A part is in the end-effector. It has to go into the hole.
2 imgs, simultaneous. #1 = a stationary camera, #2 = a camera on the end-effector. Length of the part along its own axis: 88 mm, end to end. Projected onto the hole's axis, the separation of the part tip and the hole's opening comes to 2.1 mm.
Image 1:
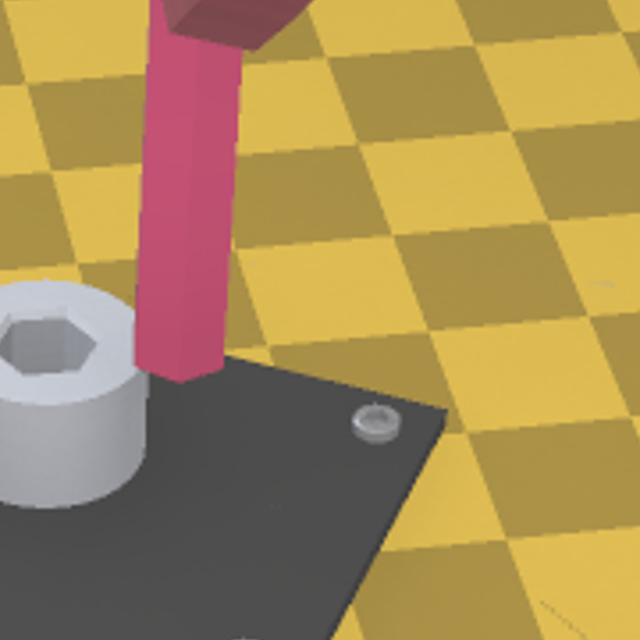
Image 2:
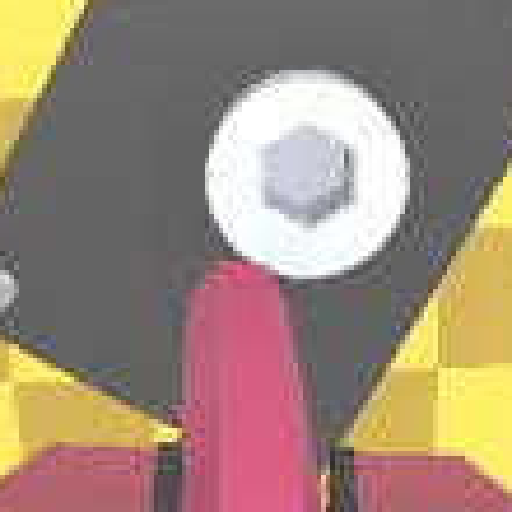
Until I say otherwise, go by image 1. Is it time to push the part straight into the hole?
Not yet. Swing the part's back end 3 degrees closer to the camera, pivoting on its tip. Roll it 21 degrees clockwise, as seen from its back end. Move the part 13 mm left and 5 mm farther from the camera. Then push it straight in.
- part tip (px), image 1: [177, 357]
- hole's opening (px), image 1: [45, 341]
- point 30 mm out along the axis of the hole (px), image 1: [49, 80]
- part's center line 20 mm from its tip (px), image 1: [187, 179]
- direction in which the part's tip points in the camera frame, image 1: [-0.01, 0.79, 0.61]
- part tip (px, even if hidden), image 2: [238, 301]
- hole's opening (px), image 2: [307, 179]
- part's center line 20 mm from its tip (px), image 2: [242, 375]
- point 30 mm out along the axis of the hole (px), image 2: [320, 253]
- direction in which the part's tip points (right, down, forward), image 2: [-0.05, -0.32, 0.95]
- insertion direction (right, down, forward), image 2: [-0.01, -0.30, 0.95]
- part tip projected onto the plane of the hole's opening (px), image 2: [238, 295]
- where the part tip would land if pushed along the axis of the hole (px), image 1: [177, 375]
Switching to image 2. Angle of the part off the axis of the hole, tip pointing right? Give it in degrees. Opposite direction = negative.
-2
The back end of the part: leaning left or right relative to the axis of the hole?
right
